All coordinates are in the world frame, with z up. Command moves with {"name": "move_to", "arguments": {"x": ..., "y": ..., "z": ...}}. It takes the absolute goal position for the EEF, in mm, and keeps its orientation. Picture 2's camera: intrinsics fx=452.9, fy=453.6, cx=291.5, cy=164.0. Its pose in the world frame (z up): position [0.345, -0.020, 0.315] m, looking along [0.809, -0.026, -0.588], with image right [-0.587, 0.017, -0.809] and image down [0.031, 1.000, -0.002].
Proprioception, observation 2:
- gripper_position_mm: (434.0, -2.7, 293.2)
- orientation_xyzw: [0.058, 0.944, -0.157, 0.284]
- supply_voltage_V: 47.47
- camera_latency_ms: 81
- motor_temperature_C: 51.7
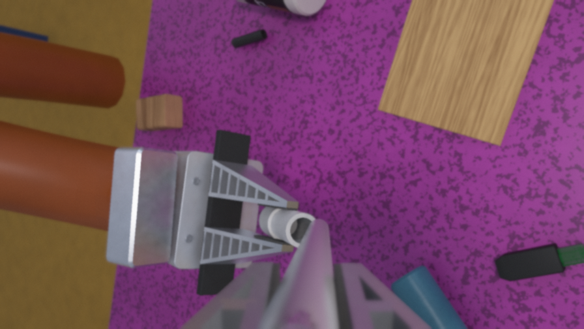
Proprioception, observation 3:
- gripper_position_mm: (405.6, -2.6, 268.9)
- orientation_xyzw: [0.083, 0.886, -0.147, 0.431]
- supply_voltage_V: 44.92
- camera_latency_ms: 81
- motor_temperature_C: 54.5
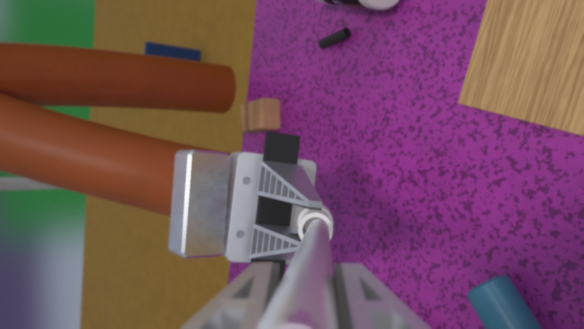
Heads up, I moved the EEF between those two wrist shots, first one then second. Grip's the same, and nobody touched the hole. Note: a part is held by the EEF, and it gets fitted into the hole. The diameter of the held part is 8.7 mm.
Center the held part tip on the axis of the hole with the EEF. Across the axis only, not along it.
{"name": "move_to", "arguments": {"x": 406.4, "y": 0.0, "z": 269.9}}

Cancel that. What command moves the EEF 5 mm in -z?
{"name": "move_to", "arguments": {"x": 405.6, "y": -2.6, "z": 263.9}}

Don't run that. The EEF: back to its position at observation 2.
{"name": "move_to", "arguments": {"x": 434.0, "y": -2.7, "z": 293.2}}
